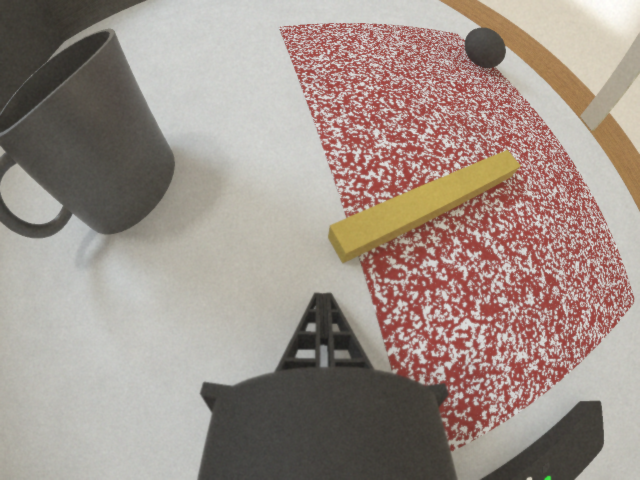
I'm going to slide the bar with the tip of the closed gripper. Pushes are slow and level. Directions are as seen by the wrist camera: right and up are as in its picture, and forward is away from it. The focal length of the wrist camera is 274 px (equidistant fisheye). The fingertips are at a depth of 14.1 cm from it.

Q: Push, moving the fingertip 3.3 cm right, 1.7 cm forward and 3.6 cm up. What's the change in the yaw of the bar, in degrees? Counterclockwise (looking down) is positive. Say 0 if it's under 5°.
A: -6

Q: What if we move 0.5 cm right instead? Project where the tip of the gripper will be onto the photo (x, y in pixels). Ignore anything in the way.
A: (333, 296)

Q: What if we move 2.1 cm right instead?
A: (362, 296)
